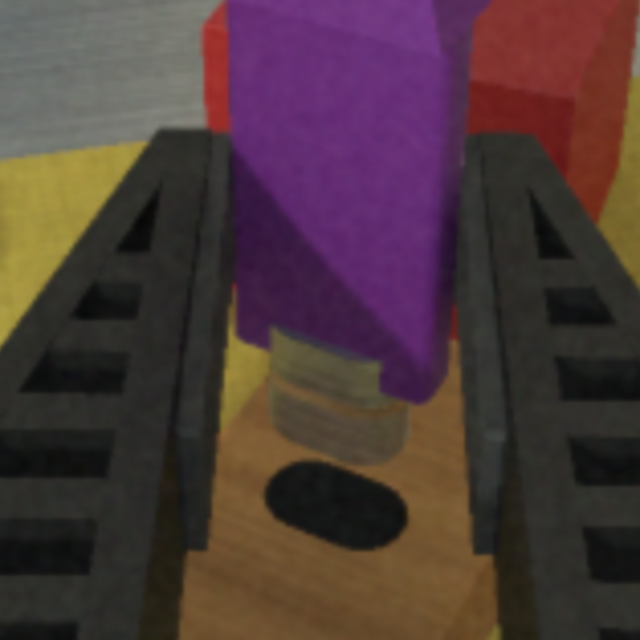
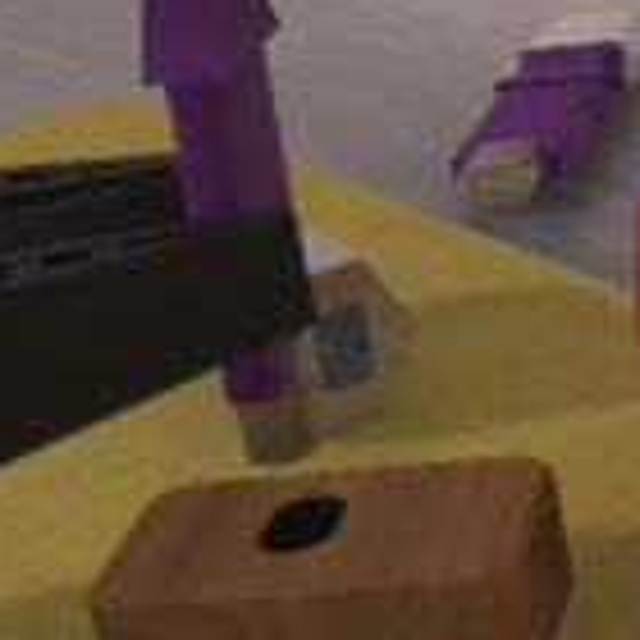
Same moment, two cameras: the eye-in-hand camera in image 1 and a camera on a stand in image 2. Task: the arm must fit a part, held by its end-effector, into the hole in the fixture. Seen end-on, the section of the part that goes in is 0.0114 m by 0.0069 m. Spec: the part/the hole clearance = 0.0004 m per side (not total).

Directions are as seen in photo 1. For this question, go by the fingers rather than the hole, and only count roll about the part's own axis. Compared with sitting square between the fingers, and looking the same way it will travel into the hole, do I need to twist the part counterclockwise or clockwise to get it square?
counterclockwise

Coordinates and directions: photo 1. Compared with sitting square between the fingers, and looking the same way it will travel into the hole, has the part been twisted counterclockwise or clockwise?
clockwise
